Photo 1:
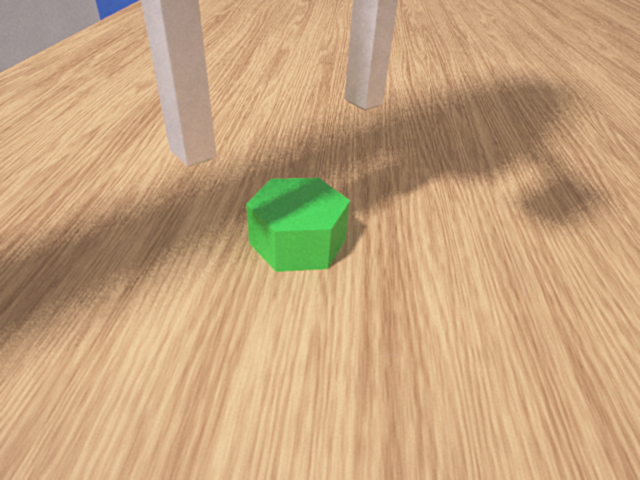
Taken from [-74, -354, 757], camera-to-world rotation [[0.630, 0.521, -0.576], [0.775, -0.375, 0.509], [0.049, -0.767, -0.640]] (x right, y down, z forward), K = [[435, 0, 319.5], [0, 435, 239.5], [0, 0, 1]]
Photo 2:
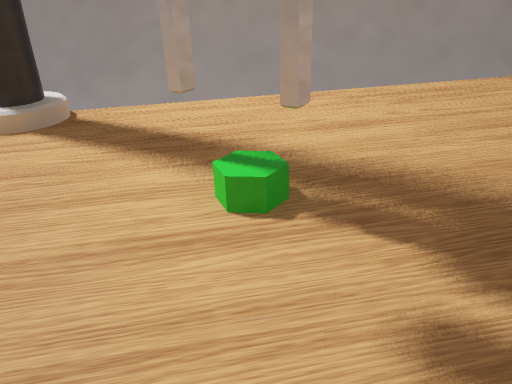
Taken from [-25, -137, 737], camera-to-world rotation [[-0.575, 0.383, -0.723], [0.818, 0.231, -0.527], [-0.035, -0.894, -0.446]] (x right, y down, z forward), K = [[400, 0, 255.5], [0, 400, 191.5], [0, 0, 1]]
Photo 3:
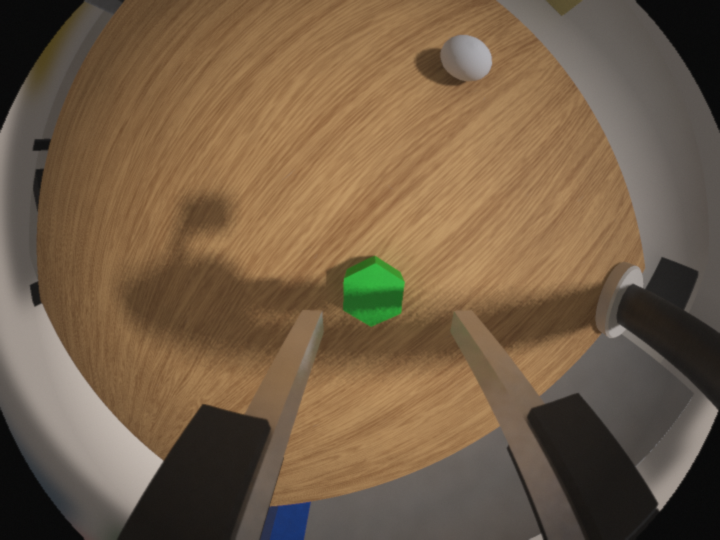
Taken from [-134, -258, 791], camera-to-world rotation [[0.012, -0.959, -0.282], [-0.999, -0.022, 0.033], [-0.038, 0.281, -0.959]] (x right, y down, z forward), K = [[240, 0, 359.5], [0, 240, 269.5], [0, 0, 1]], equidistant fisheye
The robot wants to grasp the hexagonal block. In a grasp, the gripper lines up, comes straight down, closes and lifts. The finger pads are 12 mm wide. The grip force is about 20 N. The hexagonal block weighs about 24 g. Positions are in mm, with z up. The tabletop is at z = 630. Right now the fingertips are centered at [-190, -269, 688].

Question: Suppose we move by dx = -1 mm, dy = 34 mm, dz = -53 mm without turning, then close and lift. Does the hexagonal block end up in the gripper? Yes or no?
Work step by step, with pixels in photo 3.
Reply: Open fingertips: [290, 284] and [379, 285]
Their height above the table: 5 mm
Way in: a finger hits the hexagonal block at [393, 300].
Answer: No

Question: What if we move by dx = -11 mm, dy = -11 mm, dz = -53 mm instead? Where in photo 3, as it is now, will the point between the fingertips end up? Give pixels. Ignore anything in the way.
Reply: [397, 299]

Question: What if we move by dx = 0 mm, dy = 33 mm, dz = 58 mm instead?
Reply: [288, 409]

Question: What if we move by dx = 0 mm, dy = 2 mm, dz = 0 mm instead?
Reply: [385, 321]

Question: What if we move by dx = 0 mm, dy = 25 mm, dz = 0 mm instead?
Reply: [336, 320]
